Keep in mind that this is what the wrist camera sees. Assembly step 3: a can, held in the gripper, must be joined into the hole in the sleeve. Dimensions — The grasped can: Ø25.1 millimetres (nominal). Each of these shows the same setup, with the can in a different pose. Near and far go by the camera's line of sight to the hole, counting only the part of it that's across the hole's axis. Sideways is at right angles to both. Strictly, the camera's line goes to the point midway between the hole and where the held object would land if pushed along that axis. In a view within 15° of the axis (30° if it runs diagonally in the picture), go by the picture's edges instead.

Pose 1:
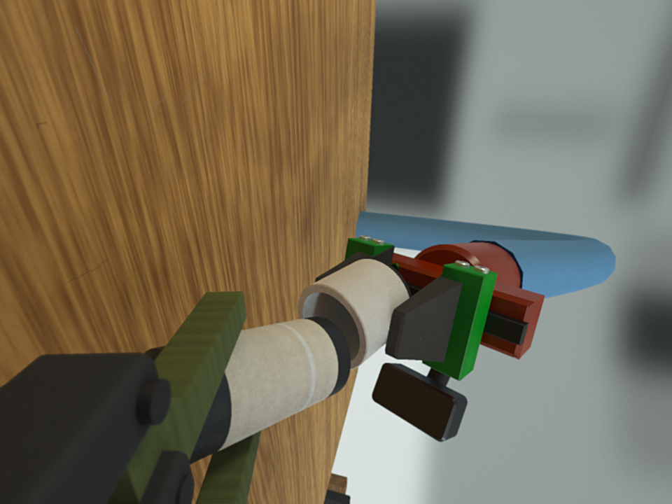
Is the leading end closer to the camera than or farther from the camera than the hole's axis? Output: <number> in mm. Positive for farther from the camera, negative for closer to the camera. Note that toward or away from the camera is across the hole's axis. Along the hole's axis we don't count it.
-2.5
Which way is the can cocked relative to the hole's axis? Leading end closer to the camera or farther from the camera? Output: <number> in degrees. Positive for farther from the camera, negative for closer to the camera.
15
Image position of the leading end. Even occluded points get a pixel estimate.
(323, 354)
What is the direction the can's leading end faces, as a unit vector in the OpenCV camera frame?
[0.62, 0.01, 0.79]

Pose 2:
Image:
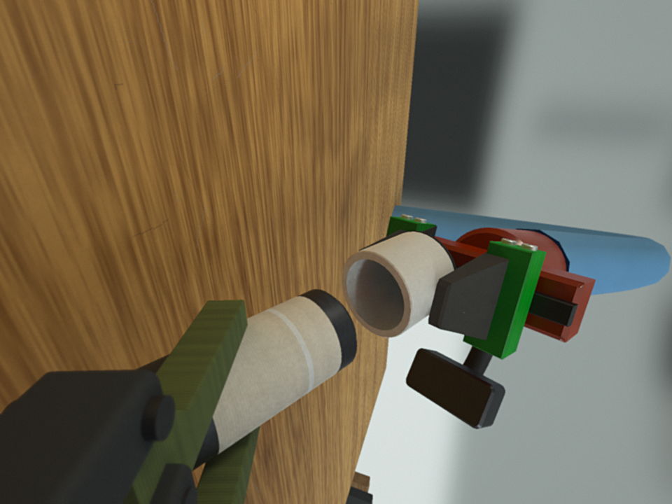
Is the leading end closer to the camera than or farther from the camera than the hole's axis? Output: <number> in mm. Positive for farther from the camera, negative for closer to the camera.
-2.8
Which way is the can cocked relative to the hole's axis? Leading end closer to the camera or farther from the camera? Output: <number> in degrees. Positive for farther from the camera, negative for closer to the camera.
0
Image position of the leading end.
(331, 325)
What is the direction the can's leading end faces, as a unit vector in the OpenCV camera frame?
[0.72, -0.28, 0.63]

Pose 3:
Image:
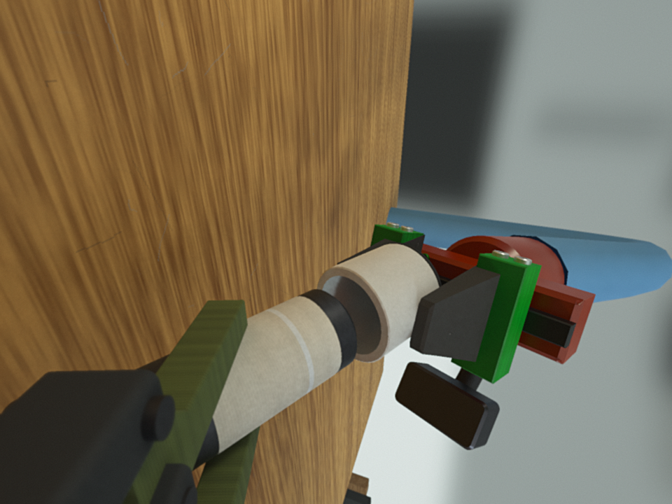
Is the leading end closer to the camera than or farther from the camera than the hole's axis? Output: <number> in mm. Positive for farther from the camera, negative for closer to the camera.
0.0
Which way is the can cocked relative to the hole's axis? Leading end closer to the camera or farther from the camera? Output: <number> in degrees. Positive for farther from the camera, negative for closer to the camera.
0
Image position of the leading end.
(331, 325)
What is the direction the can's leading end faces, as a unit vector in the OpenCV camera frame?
[0.72, -0.28, 0.63]

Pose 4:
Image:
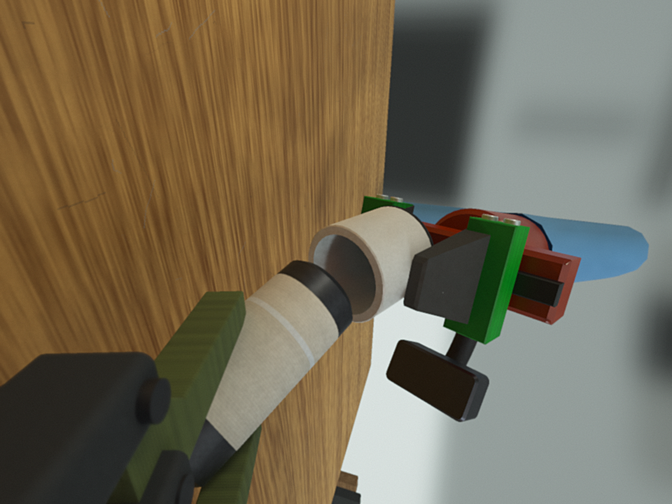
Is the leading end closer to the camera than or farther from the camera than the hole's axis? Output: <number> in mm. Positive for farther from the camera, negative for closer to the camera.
-1.8
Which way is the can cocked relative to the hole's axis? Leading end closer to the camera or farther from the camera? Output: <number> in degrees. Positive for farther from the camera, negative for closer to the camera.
-12
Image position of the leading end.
(323, 290)
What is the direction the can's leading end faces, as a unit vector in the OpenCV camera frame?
[0.64, -0.59, 0.49]

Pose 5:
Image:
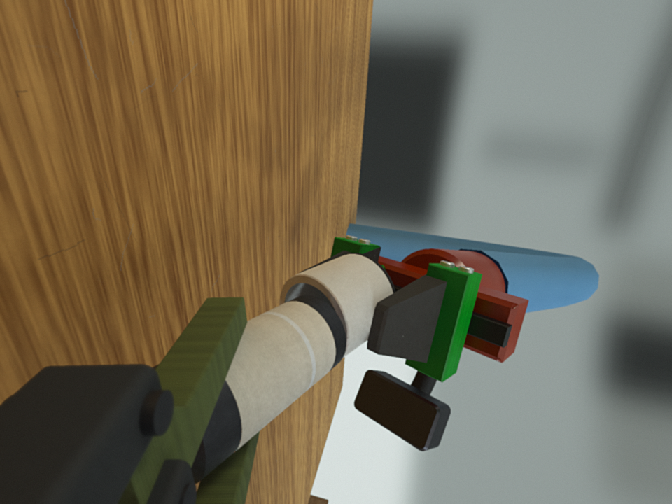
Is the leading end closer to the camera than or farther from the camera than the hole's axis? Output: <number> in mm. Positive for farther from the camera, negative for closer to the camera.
-4.4
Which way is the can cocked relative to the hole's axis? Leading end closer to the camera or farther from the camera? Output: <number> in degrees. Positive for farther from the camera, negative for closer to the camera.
8
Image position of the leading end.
(317, 330)
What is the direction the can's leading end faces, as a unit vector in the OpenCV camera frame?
[0.54, -0.20, 0.81]

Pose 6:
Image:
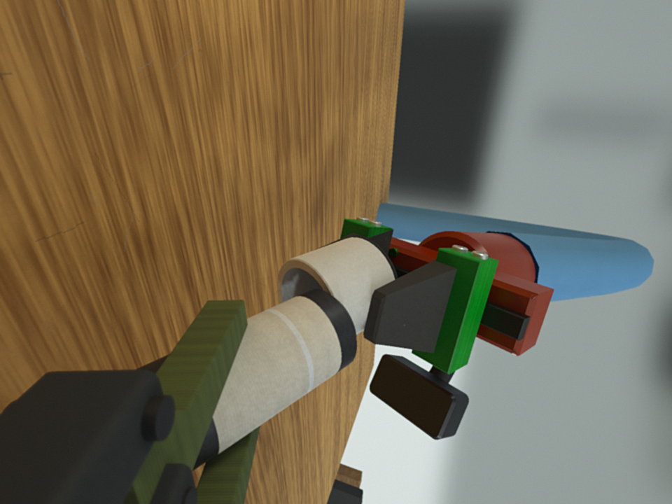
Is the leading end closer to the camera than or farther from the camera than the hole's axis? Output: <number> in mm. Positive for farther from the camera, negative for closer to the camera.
-9.2
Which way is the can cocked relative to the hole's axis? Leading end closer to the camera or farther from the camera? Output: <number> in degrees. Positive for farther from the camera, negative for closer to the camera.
0
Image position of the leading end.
(331, 325)
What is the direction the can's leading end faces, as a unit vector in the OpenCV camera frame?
[0.72, -0.28, 0.63]

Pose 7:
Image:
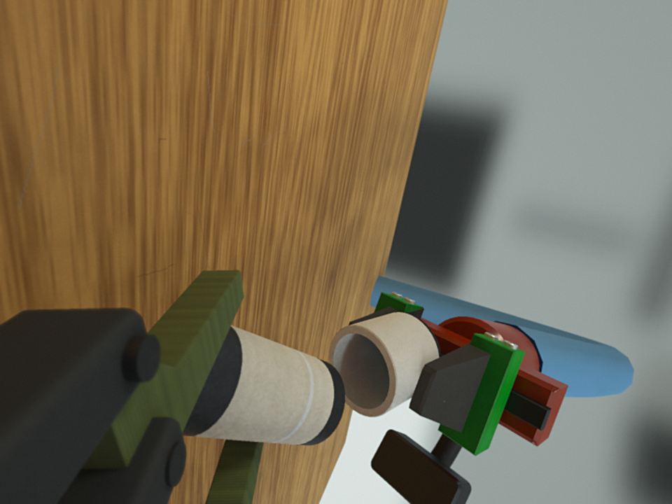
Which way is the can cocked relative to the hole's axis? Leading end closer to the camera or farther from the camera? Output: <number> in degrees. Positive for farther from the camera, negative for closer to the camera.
22
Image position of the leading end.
(315, 401)
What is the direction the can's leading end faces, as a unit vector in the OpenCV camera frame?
[0.55, 0.43, 0.71]

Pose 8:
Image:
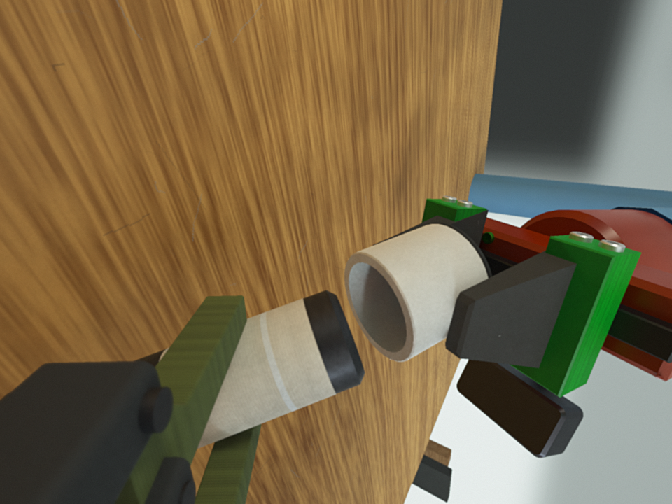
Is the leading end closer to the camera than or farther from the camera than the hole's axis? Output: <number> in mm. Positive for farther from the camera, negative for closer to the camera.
-3.7
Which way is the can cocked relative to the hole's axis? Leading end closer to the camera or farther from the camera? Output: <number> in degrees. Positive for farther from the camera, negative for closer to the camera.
-19
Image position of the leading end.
(349, 333)
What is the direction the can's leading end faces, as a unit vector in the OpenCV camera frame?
[0.94, -0.34, 0.08]
